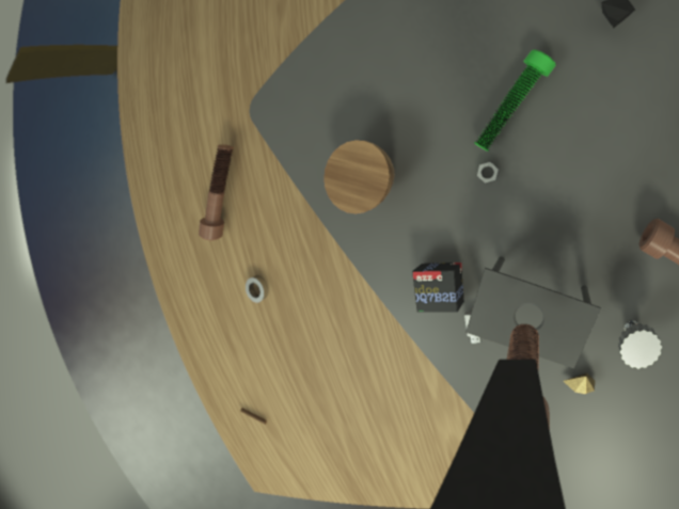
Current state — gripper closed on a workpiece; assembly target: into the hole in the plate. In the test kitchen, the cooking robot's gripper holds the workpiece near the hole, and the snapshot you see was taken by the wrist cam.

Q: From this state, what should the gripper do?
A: Swing the workpiece's back end 2° to the left, pivoting on its leading end. Shift the workpiece 0.0005 m to the right. Then push it straight in.

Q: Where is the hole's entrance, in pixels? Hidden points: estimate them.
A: x=529, y=317

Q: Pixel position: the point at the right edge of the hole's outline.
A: x=542, y=320

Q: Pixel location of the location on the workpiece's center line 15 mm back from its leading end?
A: x=523, y=348

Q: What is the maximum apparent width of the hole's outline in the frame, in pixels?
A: 28

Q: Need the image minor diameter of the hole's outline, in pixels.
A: 26

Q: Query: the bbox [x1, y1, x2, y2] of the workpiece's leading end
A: [511, 324, 537, 347]

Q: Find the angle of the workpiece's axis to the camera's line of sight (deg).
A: 25

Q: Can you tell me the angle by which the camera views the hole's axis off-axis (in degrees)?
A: 23

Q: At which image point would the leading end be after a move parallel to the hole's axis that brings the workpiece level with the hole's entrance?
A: x=528, y=317
